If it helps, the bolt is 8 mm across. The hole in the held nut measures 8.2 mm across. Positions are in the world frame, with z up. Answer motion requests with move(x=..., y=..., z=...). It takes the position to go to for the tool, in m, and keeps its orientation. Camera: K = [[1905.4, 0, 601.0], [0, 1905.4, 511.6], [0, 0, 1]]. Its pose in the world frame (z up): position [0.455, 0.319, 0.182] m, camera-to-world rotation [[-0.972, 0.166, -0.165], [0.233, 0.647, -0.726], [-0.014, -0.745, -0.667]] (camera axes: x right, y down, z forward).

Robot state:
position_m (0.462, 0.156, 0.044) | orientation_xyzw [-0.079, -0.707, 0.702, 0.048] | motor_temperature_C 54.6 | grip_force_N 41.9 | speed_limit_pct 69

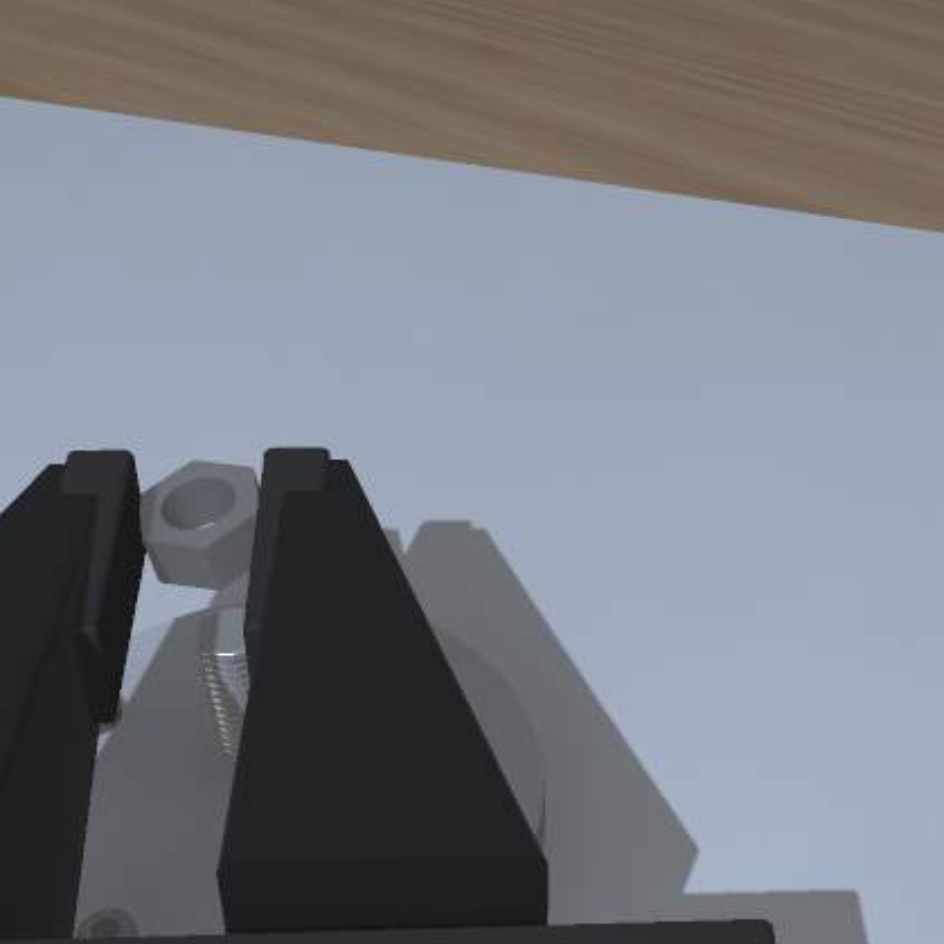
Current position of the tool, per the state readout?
(0.462, 0.156, 0.044)
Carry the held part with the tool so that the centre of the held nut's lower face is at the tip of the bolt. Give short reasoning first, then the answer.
Now at (0.462, 0.156, 0.044)
Move by (0.000, 0.001, -0.012)
x: 0.462 + 0.000 = 0.462
y: 0.156 + 0.001 = 0.157
z: 0.044 - 0.012 = 0.032
Answer: move(x=0.462, y=0.157, z=0.032)
